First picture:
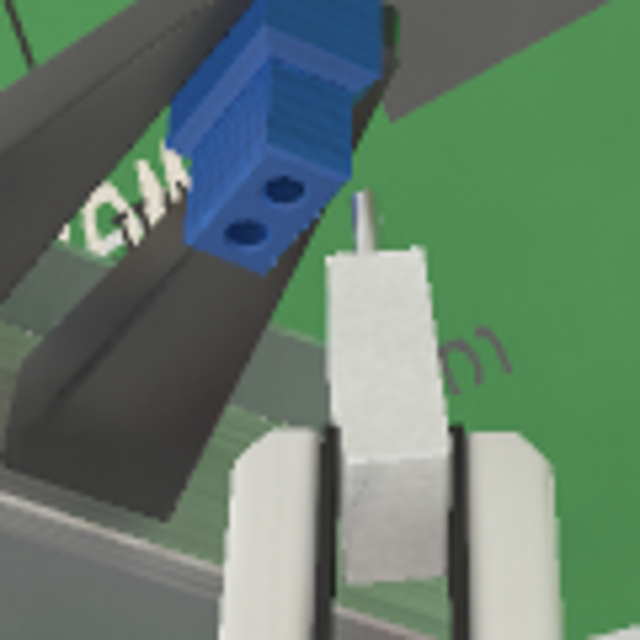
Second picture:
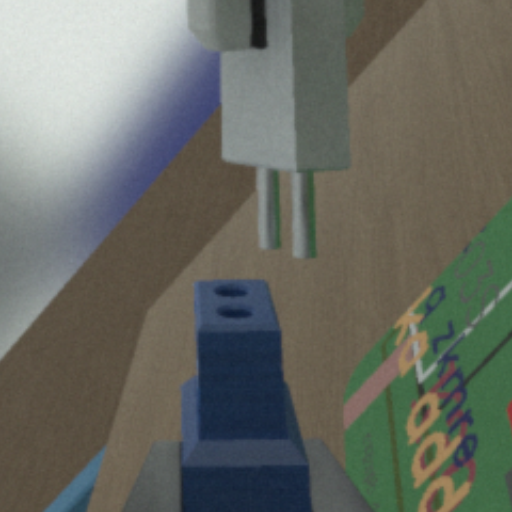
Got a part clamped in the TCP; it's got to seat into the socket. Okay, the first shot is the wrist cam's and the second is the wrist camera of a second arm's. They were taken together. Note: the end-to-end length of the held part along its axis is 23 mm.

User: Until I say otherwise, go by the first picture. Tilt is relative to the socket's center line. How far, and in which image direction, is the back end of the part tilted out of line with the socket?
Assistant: 5° to the right
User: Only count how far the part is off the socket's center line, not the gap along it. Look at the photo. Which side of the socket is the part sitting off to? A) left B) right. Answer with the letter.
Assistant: B
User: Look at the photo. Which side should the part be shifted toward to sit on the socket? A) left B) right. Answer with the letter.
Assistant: A
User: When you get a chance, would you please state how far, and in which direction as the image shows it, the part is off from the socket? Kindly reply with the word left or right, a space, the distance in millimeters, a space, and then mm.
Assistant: right 6.9 mm
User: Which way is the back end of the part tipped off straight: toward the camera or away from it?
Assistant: The back end is tipped toward the camera.
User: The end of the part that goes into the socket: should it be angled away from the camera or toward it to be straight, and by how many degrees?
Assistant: Toward the camera, 5°
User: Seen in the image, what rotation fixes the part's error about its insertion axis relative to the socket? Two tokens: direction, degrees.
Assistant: clockwise 32
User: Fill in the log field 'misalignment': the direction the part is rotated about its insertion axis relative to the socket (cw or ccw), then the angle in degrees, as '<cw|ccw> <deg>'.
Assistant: ccw 32
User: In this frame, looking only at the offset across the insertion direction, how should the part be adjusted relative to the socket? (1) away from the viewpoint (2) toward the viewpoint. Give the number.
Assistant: 1
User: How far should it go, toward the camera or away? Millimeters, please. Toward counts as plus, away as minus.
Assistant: -1.7 mm
